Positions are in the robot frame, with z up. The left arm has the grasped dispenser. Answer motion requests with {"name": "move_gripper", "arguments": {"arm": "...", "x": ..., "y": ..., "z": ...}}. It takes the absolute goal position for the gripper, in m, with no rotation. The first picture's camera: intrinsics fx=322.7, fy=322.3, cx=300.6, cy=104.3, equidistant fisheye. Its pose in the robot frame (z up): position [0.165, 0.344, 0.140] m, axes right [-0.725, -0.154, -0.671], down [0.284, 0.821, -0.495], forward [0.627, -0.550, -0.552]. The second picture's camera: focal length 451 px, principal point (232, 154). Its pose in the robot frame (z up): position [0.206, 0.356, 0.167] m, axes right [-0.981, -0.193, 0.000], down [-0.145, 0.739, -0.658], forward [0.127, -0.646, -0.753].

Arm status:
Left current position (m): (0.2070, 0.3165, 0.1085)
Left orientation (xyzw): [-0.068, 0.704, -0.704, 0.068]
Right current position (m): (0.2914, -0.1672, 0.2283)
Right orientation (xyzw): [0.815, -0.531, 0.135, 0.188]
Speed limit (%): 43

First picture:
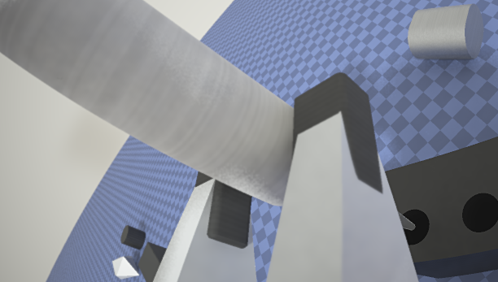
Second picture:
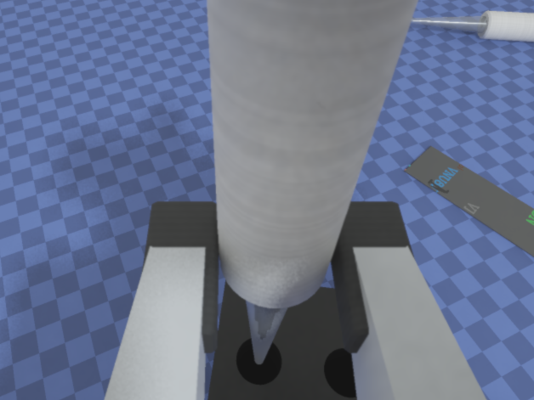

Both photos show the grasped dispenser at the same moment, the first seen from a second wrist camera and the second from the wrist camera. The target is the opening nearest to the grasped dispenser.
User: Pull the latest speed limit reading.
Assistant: 43%
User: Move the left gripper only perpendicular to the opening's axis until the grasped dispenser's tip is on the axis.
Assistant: {"name": "move_gripper", "arguments": {"arm": "left", "x": 0.2070, "y": 0.3165, "z": 0.1085}}
